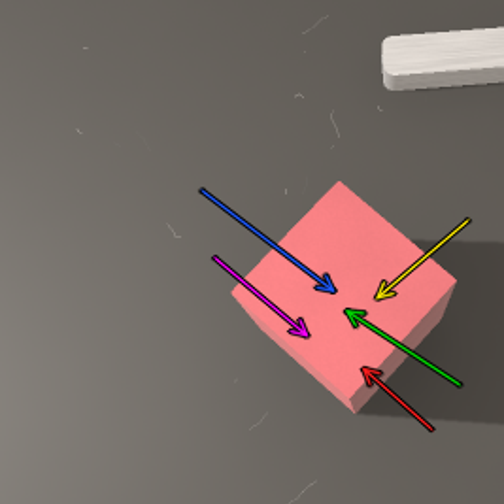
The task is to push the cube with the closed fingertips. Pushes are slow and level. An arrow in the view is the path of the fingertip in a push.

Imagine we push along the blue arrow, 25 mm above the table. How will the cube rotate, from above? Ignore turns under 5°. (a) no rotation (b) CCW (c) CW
a
